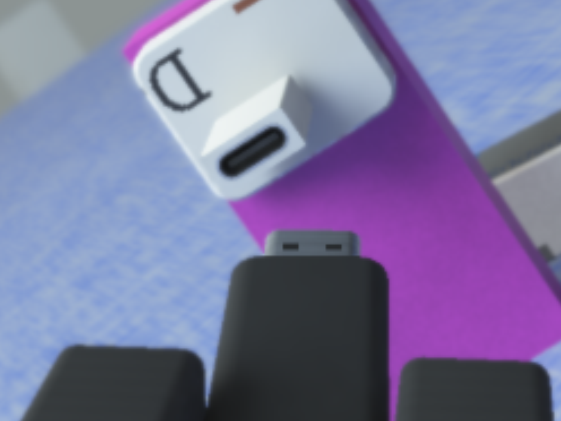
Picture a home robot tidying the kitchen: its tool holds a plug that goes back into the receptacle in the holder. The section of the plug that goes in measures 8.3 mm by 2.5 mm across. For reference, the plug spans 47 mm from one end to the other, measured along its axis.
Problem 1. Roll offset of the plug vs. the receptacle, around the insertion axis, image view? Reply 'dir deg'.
cw 34
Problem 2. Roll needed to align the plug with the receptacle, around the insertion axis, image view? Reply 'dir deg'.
ccw 34
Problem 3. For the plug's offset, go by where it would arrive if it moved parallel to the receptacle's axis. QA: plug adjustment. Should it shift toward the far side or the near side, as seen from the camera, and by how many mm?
Far side, 7.5 mm
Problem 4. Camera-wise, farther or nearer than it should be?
Nearer
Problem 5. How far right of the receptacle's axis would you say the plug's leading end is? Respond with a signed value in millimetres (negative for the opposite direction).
8.0
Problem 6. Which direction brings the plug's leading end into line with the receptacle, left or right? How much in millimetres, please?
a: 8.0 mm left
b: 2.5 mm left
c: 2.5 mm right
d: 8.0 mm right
a
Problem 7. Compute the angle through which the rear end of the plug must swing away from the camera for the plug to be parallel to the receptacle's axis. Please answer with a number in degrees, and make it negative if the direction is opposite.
-7
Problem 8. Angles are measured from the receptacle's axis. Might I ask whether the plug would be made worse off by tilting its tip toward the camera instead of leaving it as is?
Yes
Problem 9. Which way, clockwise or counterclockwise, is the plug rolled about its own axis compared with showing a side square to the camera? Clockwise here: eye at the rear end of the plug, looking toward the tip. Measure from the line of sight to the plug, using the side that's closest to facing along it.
counterclockwise
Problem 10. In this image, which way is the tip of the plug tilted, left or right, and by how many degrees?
Left, 3 degrees
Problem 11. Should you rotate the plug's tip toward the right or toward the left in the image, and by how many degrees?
Toward the right, 3°
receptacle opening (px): (252, 151)
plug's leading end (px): (313, 241)
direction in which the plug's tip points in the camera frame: [-0.03, -0.28, 0.96]
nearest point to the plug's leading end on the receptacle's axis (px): (204, 299)
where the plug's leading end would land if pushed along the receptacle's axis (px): (336, 106)
